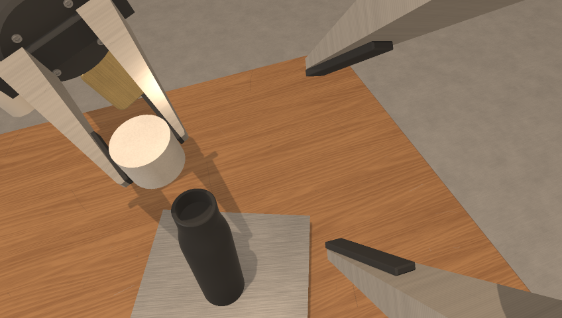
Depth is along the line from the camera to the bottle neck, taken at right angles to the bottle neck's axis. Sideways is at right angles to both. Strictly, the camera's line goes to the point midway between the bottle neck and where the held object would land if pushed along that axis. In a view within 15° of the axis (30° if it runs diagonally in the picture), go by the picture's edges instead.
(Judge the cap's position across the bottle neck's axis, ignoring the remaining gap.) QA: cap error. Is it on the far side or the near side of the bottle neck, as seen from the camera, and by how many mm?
Far side, 11.2 mm
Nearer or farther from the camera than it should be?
farther
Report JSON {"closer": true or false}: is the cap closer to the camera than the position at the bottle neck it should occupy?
{"closer": false}
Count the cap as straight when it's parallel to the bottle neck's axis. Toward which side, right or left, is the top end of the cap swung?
left
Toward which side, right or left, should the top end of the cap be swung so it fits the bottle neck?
right
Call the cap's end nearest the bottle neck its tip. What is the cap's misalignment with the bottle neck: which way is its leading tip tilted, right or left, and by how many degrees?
Right, 8 degrees
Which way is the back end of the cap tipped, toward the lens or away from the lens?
Toward the lens
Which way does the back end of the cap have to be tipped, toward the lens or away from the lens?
Away from the lens
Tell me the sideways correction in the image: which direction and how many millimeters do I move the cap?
Right, 9.2 mm
